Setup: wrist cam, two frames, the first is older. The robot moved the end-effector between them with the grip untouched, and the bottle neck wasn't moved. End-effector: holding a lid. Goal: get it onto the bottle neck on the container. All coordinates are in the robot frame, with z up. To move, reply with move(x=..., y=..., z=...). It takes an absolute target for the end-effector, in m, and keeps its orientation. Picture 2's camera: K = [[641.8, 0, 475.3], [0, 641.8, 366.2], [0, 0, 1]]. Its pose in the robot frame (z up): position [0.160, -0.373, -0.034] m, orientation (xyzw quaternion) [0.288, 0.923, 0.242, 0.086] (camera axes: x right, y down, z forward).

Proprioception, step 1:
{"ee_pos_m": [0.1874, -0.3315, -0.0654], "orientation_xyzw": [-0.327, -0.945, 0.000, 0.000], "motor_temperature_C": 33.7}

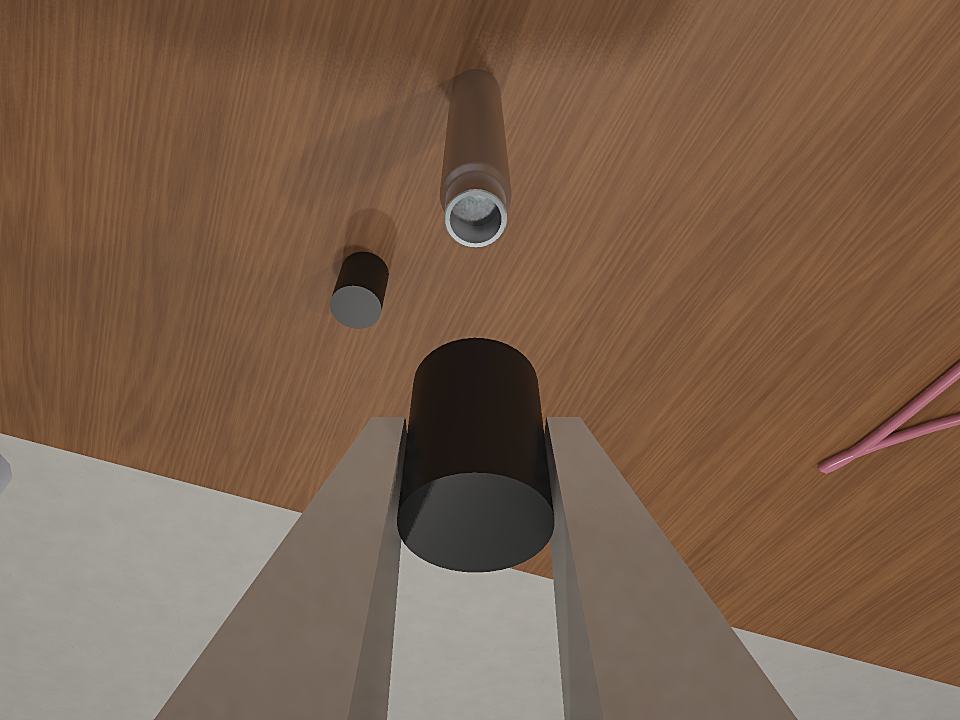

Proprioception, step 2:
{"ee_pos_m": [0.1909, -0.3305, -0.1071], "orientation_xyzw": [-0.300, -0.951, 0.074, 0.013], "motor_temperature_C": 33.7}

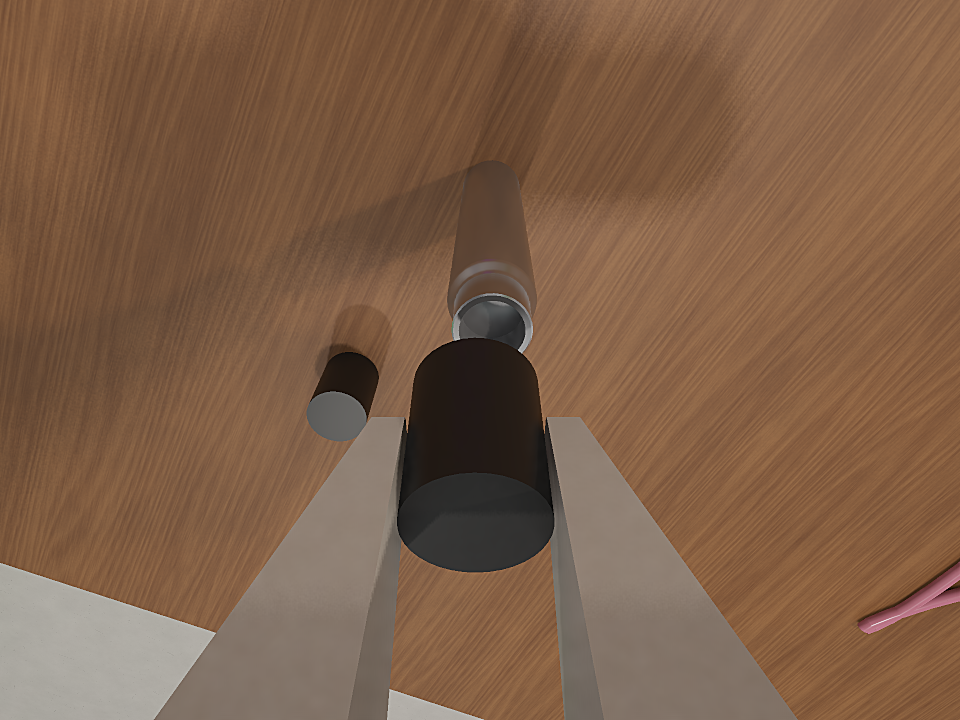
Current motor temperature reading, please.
33.7 C

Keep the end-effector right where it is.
move(x=0.1909, y=-0.3305, z=-0.1071)

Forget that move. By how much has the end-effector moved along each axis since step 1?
[0.0035, 0.0010, -0.0417]
